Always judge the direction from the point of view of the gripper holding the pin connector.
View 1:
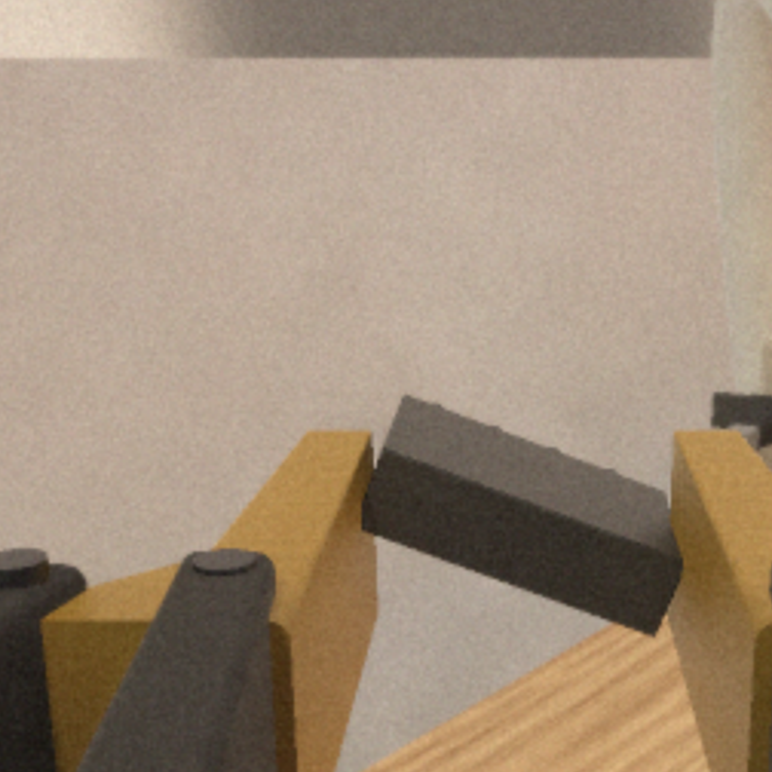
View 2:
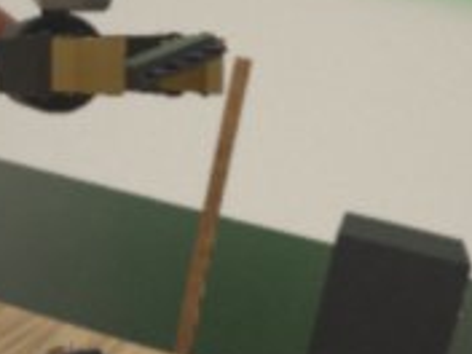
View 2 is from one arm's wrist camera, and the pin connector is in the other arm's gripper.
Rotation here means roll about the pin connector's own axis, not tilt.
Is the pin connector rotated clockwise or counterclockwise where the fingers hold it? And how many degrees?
Clockwise, 21°
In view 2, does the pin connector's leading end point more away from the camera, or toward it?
Toward
